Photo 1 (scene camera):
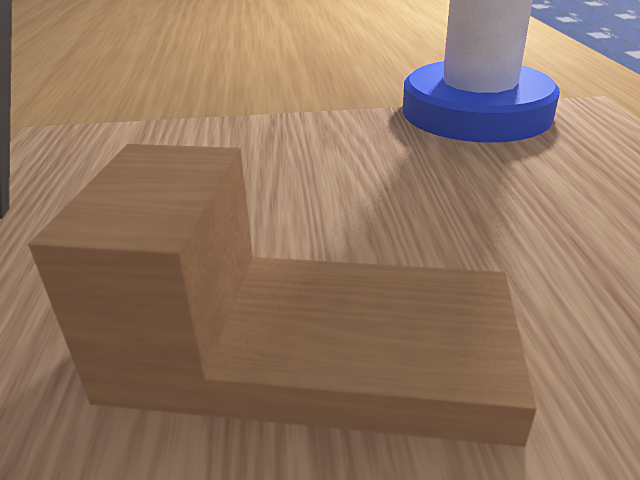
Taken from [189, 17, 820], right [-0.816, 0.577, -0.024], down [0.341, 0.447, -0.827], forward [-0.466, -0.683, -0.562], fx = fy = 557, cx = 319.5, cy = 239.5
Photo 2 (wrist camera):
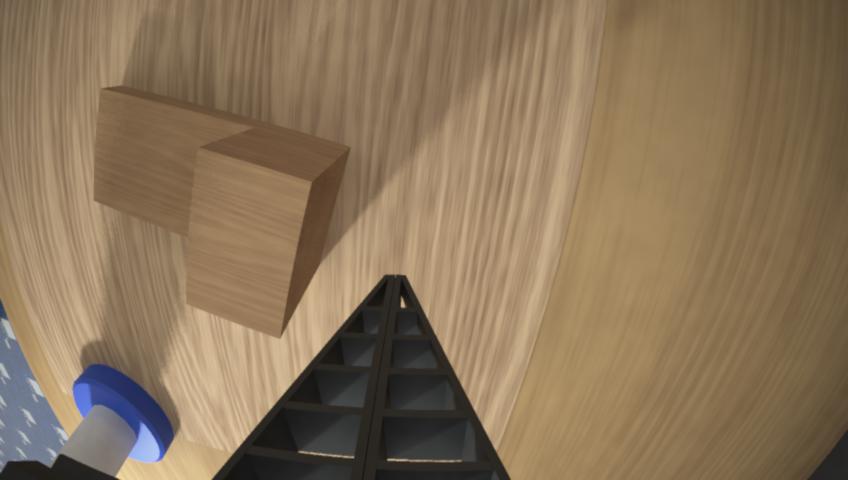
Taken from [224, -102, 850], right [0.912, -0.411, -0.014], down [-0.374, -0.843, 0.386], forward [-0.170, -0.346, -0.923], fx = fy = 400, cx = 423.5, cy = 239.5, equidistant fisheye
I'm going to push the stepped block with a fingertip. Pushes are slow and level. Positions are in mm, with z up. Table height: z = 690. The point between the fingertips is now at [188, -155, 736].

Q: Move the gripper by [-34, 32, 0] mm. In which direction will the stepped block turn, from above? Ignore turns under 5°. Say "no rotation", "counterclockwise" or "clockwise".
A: no rotation

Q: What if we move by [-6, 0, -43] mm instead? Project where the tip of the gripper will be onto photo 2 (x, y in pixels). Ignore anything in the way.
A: [390, 240]

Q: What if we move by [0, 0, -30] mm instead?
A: [401, 246]
